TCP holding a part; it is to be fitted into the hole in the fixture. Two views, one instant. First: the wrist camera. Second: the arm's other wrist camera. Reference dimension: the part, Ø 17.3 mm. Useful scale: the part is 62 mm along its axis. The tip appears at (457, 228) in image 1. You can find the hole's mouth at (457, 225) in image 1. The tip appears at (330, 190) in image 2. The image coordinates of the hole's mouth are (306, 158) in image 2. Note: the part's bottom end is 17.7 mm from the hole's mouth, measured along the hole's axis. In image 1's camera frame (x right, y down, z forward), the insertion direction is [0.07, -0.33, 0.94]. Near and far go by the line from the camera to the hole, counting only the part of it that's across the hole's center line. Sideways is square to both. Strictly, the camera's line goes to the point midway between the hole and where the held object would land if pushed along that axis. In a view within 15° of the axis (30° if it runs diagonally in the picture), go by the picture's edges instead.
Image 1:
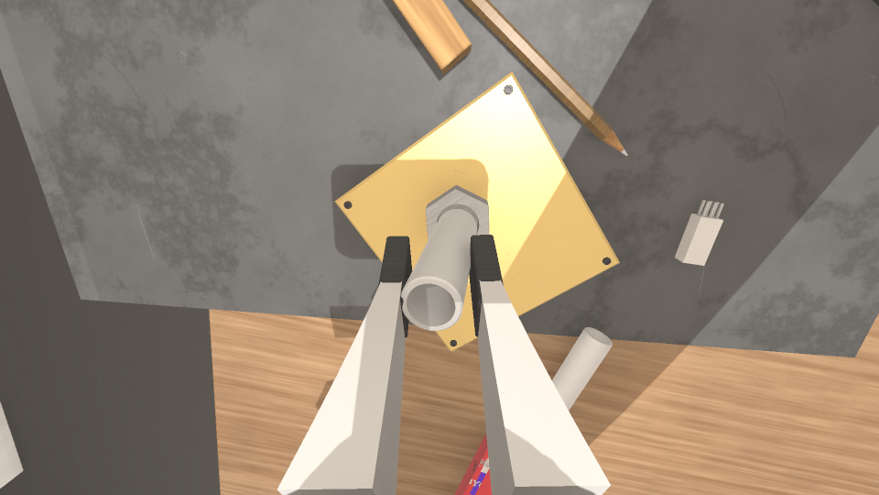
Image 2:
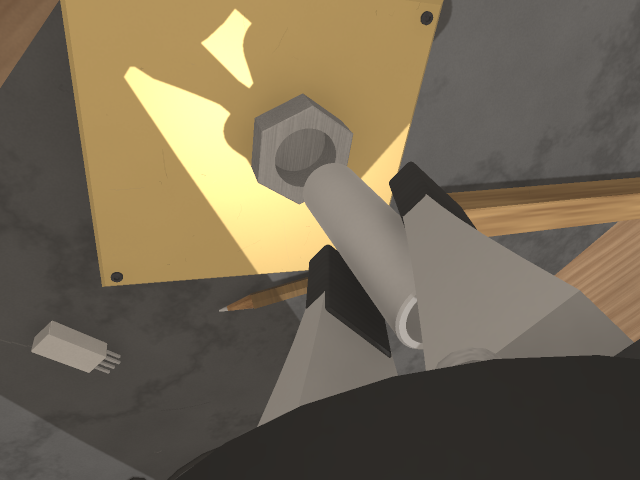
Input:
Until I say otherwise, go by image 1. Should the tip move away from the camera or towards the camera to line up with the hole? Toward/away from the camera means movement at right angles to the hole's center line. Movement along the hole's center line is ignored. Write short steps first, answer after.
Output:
Image 1: tip at (457, 228), hole at (457, 225)
Image 2: tip at (330, 190), hole at (306, 158)
Let g be the gap along the axis, d the offset away from image 1's camera, and s the offset to the right in image 1
s ≈ -0.2 mm
In image 1 it looks 1.4 mm out along the axis: 0.27 g + 0.96 d = 1.4
In image 2 it looks 11.9 mm out along the axis: 0.51 g - 0.83 d + 0.22 s = 11.9
Solving: g = 17.7 mm, d = -3.5 mm
Answer: Away
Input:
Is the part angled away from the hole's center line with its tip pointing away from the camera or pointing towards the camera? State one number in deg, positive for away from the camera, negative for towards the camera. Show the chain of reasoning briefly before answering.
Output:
If it were straight, the part would be seen about 16° from end-on
It's seen about 21° from end-on
Its rear end leans 21 - 16 = 5° away from the camera, so its tip points towards the camera
Answer: -5
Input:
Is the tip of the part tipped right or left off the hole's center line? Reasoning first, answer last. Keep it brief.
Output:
Tip at (457, 228)
50 mm back along its center line: (437, 284)
If it were straight, that would be at (452, 275)
The difference has a component of 14.3 px left
At about 3.36 px/mm, that's 14.3 / 3.36 = 4.3 mm
Its rear end leans asin(4.3 / 50) = 5° that way, so its tip points right
Answer: Right
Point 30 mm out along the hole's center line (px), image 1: (456, 245)
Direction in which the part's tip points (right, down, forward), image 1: [0.16, -0.39, 0.91]
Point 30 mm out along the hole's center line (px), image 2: (336, 205)
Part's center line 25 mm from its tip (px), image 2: (363, 228)
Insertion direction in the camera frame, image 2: [-0.30, -0.56, 0.77]
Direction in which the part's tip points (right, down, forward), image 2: [-0.32, -0.47, 0.83]
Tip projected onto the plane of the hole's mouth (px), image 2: (313, 164)
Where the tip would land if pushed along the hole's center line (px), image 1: (457, 217)
